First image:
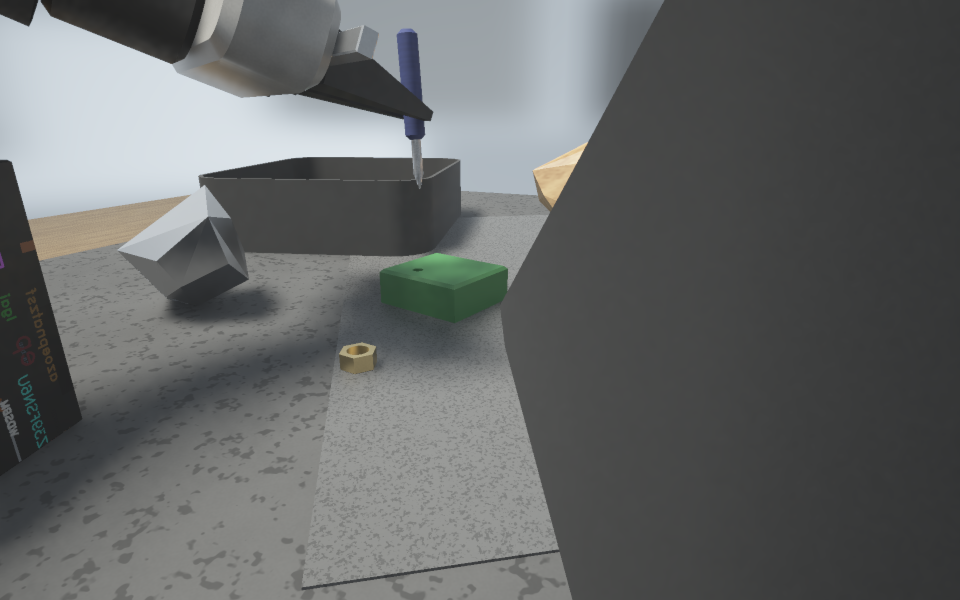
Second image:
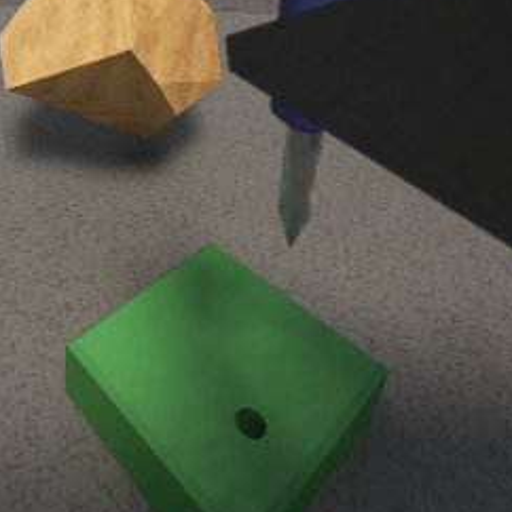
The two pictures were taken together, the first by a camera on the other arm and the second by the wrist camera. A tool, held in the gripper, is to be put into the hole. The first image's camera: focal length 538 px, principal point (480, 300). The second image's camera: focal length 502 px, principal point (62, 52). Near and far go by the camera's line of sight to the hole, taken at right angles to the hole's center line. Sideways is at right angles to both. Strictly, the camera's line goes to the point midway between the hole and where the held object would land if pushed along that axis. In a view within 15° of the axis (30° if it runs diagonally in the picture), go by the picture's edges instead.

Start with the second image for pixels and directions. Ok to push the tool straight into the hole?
Not yet. Tilt the tool's rear end 3.7° to the right and 4.4° further from the camera, pivoting on its tip. Move the tool 2 mm nearer to the camera. Then push it straight in.
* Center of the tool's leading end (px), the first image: (419, 188)
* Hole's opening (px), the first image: (417, 269)
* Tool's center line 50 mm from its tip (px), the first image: (410, 78)
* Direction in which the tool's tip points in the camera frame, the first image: [0.06, 0.97, 0.25]
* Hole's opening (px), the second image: (250, 423)
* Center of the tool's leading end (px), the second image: (290, 244)
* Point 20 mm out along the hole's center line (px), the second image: (268, 349)
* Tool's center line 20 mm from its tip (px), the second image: (303, 138)
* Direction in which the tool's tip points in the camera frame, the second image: [0.10, 0.90, 0.43]
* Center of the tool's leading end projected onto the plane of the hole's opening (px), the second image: (251, 410)
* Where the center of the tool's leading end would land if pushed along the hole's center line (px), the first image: (422, 269)
